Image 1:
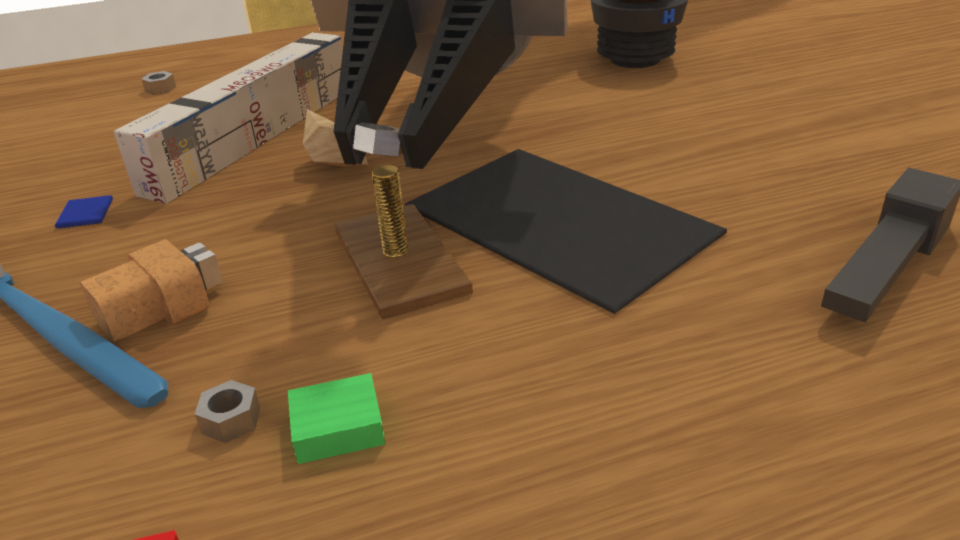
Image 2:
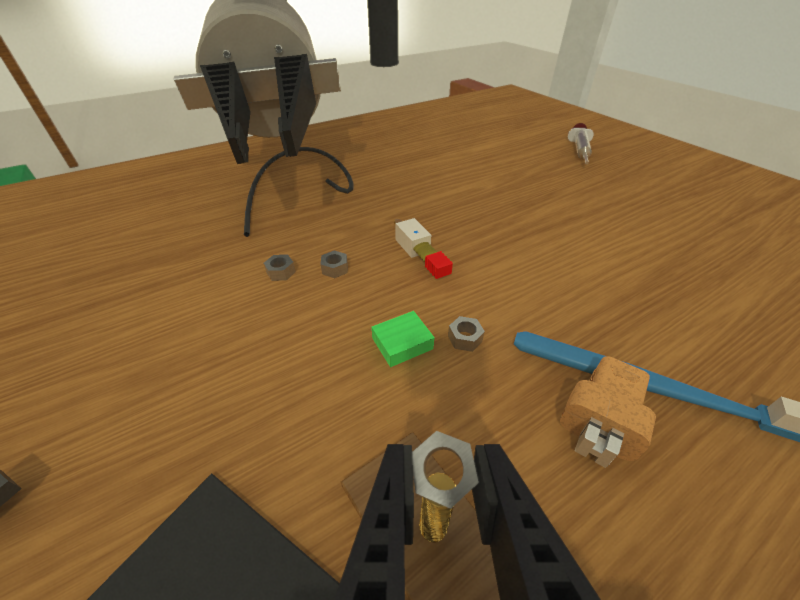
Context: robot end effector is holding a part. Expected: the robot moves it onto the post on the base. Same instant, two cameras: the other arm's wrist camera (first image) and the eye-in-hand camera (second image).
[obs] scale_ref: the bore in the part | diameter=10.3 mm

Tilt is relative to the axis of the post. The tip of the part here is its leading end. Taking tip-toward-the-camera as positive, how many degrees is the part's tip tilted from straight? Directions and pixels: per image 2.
-21.2 degrees
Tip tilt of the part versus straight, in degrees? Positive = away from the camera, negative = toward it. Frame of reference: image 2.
+21.2°
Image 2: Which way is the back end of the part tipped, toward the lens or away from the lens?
Toward the lens
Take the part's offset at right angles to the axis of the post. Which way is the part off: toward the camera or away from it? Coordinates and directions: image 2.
Away from the camera, 2.2 mm.
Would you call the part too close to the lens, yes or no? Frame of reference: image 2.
No
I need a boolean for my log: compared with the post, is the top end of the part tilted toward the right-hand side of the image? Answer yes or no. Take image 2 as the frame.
no
